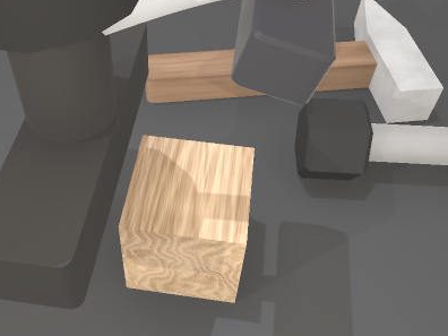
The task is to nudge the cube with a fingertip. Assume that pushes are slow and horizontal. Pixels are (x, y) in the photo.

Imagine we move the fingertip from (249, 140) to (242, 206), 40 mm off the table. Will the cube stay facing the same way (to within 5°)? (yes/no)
no

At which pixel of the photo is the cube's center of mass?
(188, 219)

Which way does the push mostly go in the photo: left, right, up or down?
down
